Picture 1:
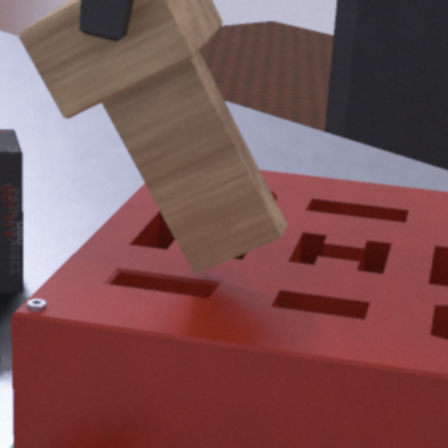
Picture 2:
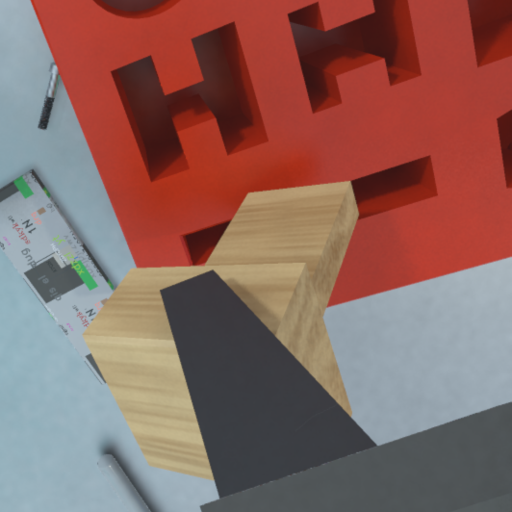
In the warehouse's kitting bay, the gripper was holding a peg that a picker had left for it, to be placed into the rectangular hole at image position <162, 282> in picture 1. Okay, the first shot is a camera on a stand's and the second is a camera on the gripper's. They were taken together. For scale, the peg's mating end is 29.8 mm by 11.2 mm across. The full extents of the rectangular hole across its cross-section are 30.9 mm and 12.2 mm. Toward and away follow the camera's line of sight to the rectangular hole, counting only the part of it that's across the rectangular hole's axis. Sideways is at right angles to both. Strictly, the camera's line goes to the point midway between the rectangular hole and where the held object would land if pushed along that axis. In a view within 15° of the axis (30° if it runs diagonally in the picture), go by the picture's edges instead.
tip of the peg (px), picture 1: [240, 249]
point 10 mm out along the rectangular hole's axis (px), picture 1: [163, 251]
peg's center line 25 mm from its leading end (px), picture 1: [202, 177]
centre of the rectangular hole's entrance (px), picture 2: [233, 238]
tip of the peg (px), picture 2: [301, 203]
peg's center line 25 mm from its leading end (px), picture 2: [278, 250]
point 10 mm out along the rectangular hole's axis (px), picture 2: [239, 251]
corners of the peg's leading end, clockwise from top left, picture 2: [248, 192], [350, 180], [359, 214], [258, 222]
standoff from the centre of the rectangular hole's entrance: 1.03 cm
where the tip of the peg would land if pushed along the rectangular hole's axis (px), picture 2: [291, 191]
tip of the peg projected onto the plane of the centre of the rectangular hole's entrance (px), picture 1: [238, 281]

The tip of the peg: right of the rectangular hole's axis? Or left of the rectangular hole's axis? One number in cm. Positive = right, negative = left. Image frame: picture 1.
2.31

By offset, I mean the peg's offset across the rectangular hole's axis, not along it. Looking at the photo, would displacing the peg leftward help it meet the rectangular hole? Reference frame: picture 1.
Yes

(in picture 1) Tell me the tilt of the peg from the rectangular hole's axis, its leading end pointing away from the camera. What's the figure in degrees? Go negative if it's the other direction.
-3

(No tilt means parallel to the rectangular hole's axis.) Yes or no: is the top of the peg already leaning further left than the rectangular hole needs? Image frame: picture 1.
yes

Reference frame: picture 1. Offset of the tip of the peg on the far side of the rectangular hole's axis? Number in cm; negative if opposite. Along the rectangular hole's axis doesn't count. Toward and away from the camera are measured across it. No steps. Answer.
0.48

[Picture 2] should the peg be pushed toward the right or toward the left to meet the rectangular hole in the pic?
toward the left
